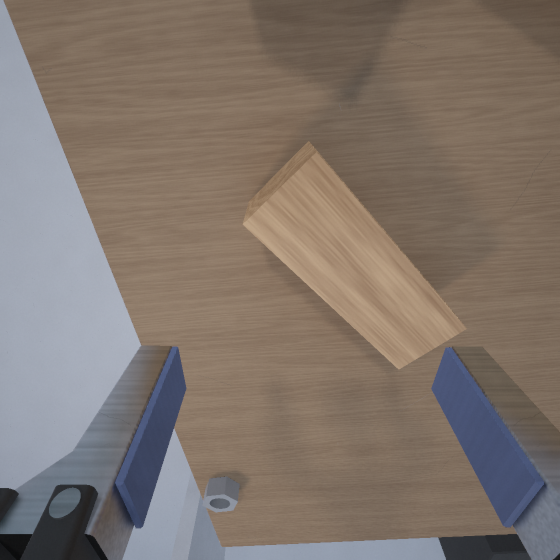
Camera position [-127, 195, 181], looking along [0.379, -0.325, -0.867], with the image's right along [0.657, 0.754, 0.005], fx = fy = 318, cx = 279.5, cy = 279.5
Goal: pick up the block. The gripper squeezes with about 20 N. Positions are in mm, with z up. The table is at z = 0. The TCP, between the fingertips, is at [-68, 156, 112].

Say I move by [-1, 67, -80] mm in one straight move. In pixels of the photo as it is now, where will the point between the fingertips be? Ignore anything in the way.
[411, 160]

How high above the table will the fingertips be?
32 mm

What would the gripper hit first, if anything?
The block

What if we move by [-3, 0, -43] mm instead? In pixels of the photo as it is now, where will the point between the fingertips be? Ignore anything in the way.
[297, 287]

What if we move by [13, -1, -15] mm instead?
[326, 357]

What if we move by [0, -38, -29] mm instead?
[233, 360]

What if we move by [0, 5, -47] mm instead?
[309, 280]
